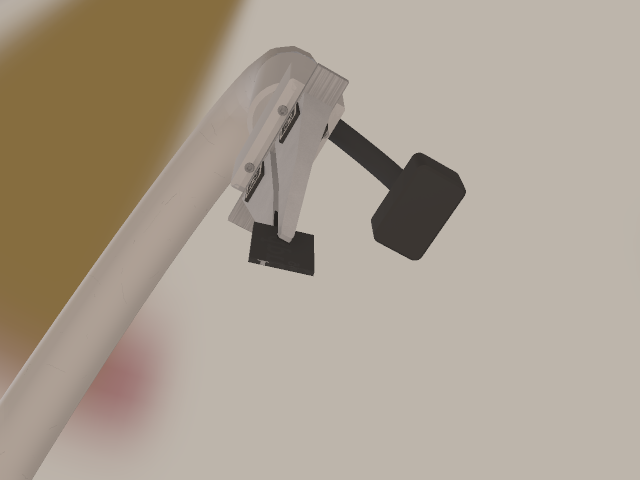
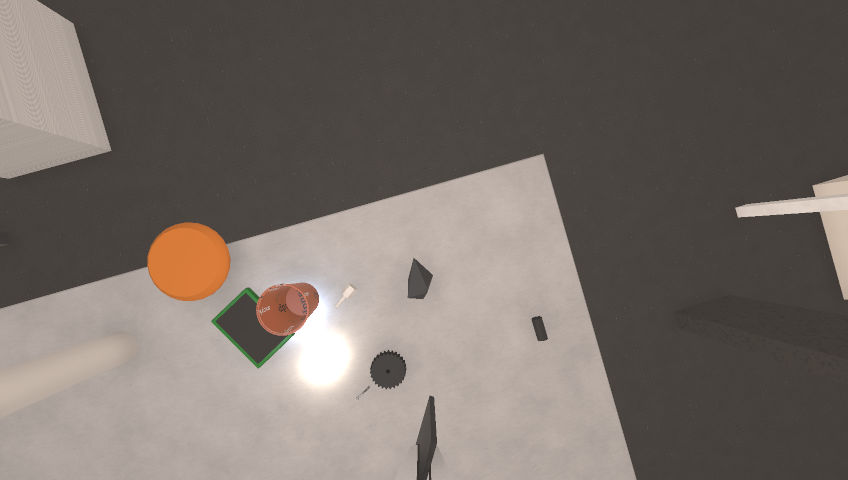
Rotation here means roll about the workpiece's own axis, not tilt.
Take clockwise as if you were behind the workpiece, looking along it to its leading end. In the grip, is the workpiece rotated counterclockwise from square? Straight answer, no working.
no

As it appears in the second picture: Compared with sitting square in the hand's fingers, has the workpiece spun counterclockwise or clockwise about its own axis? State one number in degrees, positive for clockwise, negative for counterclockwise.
+16

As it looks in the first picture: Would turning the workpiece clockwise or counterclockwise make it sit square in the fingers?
clockwise

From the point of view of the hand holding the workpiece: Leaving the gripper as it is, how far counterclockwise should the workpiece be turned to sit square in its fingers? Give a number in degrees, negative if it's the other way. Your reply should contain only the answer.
+16

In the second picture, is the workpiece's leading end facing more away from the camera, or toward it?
away
